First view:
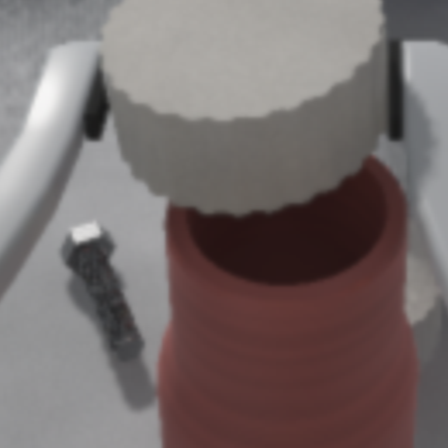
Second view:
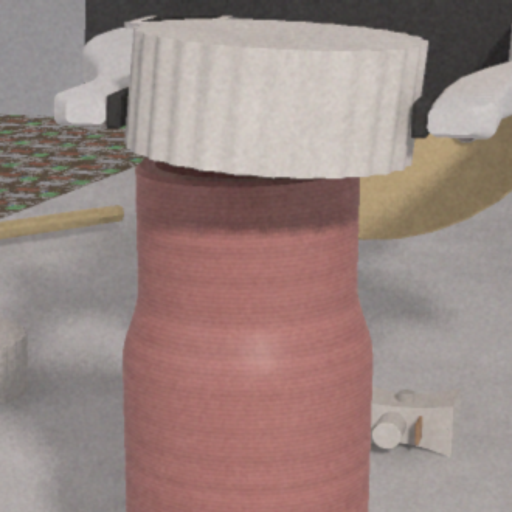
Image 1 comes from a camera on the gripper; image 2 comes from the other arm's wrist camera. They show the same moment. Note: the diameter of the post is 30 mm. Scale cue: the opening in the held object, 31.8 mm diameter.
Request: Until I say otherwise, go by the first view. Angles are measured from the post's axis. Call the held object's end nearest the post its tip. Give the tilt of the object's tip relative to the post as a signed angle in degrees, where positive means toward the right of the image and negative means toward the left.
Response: +5°

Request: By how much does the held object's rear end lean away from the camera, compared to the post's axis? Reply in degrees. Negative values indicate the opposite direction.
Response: -1

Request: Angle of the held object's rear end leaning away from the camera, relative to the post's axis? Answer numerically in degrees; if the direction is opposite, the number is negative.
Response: -1

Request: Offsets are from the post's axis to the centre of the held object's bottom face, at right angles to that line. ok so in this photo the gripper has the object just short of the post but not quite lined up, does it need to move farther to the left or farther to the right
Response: farther to the right

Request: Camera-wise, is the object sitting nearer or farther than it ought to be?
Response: farther

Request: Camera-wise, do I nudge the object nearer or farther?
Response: nearer
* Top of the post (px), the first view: [287, 208]
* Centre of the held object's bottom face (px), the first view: [254, 113]
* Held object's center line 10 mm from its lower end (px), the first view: [246, 52]
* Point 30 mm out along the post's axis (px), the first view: [286, 5]
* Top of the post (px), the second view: [246, 160]
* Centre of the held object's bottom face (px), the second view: [266, 150]
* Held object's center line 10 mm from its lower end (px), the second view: [274, 70]
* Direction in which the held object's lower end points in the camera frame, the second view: [-0.03, 0.94, 0.34]
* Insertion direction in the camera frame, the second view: [0.07, 0.94, 0.33]
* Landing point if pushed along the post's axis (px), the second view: [265, 180]
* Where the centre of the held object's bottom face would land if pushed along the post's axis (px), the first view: [255, 135]

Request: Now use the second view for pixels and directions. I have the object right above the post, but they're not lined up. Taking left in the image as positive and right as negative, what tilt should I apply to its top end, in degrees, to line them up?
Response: 5°
